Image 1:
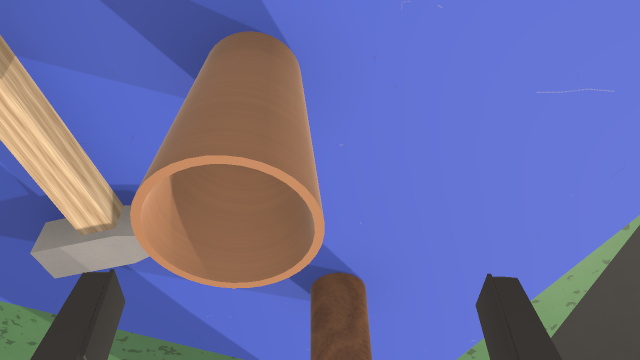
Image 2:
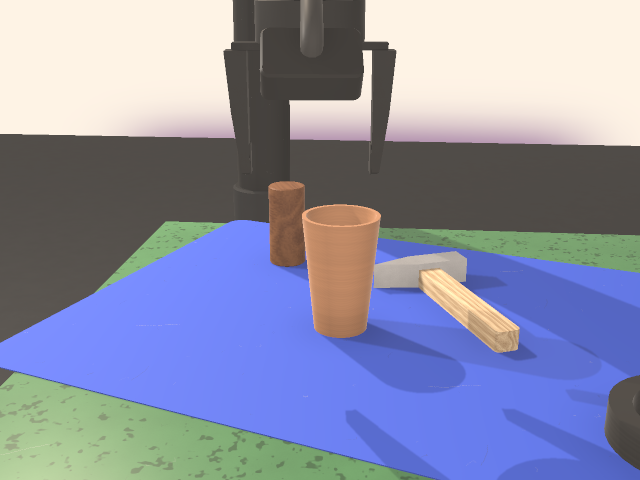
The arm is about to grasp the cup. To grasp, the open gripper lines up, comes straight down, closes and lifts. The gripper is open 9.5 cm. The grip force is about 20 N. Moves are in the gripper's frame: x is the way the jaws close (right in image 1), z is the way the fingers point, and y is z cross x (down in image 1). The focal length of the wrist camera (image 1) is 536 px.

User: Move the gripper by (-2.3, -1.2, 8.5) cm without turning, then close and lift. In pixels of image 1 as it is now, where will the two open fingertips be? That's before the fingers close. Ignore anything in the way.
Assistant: (112, 72) and (373, 78)

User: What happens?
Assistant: It slips out as the fingers close.

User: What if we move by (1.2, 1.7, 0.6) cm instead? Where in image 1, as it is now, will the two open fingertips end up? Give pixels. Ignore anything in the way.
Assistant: (179, 303) and (501, 307)

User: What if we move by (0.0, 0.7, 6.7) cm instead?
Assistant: (174, 146) and (433, 151)

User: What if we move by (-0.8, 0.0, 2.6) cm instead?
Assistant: (117, 213) and (435, 218)

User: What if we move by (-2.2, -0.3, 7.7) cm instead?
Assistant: (114, 107) and (375, 113)

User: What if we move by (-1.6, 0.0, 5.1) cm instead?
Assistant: (111, 160) and (397, 165)
